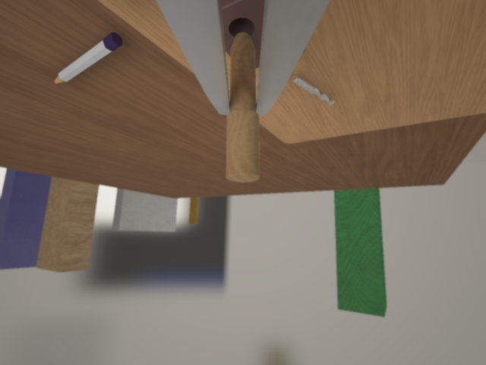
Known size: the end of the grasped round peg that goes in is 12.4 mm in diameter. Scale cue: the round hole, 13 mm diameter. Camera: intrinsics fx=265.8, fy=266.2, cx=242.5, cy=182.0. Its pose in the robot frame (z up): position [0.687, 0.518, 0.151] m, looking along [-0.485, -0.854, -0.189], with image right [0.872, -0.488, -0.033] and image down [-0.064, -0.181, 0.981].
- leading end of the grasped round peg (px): [242, 38]
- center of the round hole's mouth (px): [241, 28]
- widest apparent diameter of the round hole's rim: 27 px
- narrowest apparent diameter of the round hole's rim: 21 px
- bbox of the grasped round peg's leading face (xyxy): [235, 32, 250, 44]
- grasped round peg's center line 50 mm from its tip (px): [242, 130]
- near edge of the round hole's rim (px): [241, 17]
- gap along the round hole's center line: 1.3 mm
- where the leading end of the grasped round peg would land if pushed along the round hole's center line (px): [242, 36]
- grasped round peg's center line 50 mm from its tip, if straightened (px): [246, 130]
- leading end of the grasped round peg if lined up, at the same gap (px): [241, 31]

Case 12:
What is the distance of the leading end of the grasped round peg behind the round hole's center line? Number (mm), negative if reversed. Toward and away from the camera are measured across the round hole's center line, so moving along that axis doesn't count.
4.9

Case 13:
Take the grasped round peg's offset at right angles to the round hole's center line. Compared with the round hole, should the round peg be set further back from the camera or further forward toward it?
Further forward

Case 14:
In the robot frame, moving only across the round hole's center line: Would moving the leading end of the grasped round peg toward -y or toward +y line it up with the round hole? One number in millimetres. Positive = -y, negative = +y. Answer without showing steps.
-4.5

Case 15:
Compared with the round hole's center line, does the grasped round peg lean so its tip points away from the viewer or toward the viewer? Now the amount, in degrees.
0°

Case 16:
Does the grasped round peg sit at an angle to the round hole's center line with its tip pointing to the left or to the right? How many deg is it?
right, 2°

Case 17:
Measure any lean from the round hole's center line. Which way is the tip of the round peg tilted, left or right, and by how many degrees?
Right, 2 degrees

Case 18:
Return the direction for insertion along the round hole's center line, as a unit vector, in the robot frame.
[-0.08, 0.00, -1.00]

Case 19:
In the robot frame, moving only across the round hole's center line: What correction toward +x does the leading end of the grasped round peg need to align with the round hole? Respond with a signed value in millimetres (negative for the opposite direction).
1.9

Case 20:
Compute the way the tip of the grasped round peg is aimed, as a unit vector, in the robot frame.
[-0.05, -0.02, -1.00]
